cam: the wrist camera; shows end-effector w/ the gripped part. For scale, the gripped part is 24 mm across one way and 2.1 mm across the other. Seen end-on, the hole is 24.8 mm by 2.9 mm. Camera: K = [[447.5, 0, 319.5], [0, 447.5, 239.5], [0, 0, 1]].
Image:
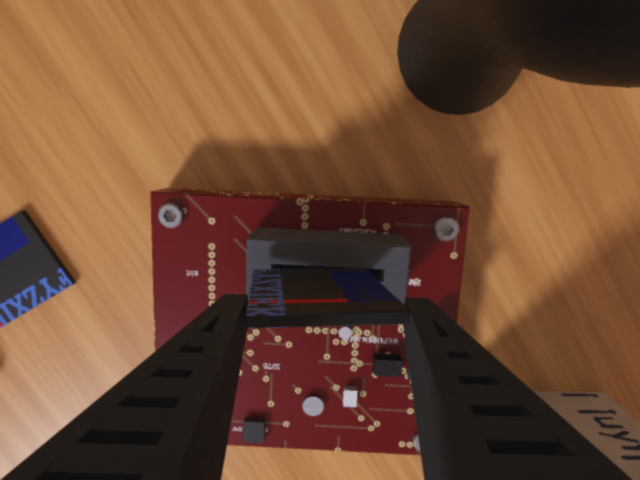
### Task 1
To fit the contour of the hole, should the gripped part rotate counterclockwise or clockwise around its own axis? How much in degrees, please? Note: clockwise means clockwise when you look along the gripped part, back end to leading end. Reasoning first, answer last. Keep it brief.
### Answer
Across its leading end, its midline runs from (253, 273) to (364, 272)
Matched to the hole, that would run from (253, 272) to (364, 274)
So it's rolled about 2° counterclockwise
Final answer: 2 degrees clockwise

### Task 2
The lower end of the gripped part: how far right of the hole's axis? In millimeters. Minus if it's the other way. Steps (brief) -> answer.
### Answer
Leading end at (309, 273), hole at (327, 272)
Gap along the axis ≈ 1.8 mm
Pushed straight in, it lands at (310, 271)
Its miss has a component of 17.4 px left
Scale that way ≈ 4.57 px/mm
Offset = 17.4 / 4.57 = 3.8 mm
Final answer: -3.8

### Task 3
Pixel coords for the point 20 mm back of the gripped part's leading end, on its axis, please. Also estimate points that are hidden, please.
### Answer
(320, 297)

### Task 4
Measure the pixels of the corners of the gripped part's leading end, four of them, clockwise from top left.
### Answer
(253, 269), (364, 267), (364, 277), (253, 278)

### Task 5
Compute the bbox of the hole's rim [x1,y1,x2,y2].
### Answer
[270, 263, 384, 281]

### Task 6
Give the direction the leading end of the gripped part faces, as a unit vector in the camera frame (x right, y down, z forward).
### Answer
[-0.11, -0.14, 0.98]

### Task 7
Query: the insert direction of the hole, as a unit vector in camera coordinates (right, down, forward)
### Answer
[0.02, -0.19, 0.98]

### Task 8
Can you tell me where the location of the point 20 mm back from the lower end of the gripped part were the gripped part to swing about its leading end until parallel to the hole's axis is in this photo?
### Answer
(304, 304)

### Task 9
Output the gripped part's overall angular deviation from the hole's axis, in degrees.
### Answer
8
